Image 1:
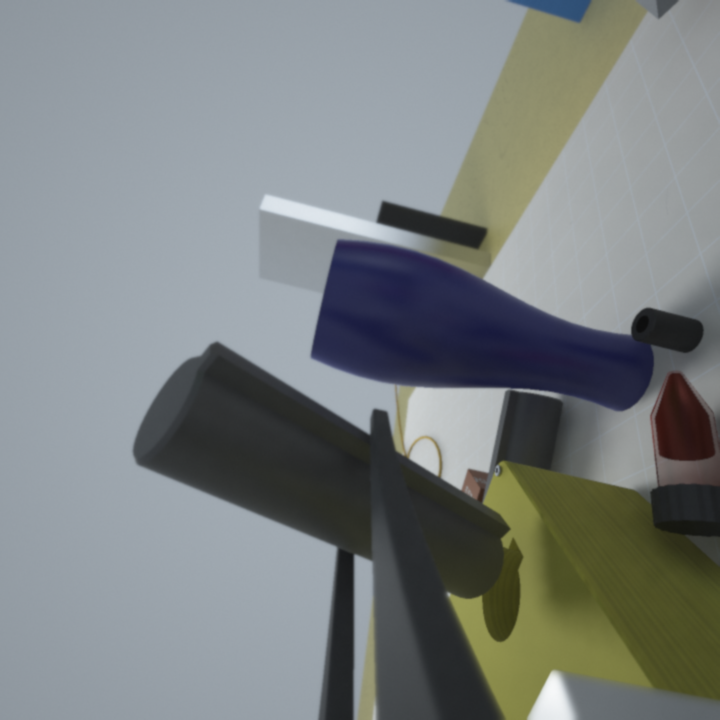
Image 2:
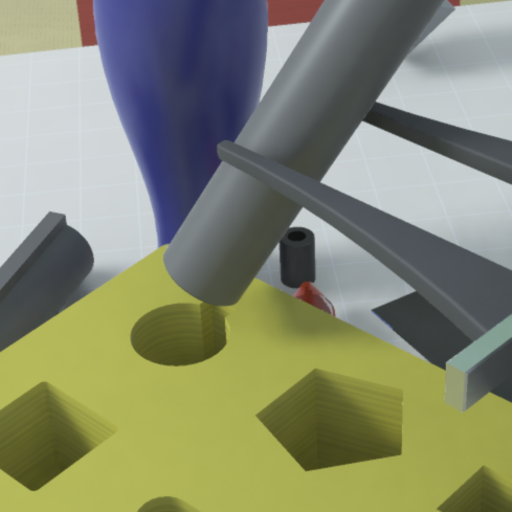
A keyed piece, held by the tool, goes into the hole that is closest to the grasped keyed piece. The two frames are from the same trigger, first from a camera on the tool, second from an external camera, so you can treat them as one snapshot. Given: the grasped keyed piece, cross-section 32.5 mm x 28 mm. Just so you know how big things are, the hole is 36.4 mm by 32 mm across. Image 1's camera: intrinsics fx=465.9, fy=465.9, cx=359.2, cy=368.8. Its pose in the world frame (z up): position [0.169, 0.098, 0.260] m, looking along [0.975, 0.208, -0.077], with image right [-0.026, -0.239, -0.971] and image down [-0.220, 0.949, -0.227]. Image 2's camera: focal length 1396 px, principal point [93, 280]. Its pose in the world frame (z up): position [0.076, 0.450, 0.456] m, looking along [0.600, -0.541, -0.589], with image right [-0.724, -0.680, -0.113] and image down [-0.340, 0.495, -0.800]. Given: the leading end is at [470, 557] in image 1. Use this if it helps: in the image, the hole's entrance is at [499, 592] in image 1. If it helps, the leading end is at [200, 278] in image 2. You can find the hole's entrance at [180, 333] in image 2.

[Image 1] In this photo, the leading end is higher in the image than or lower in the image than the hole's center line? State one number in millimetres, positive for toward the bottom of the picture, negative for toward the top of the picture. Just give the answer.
-10
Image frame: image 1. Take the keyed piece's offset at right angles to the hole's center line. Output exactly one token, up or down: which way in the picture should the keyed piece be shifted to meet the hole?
down
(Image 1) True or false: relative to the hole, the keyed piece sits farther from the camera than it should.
False
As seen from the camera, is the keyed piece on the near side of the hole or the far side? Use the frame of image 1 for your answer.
near
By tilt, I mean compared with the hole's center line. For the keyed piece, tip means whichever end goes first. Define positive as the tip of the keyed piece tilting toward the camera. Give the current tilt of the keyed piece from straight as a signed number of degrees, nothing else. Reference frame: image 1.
-33
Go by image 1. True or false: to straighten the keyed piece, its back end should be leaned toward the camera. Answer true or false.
false
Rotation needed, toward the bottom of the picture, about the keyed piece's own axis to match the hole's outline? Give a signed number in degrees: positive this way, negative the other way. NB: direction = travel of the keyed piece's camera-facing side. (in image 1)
-3
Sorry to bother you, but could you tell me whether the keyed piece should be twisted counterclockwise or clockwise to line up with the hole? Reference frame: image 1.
Counterclockwise
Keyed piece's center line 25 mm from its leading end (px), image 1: [427, 535]
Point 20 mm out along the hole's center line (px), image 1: [447, 582]
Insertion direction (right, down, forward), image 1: [0.97, 0.23, 0.08]
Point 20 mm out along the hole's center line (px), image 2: [175, 283]
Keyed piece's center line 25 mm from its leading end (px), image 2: [240, 218]
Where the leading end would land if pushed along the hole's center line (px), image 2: [203, 315]
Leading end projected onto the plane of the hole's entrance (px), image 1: [509, 565]
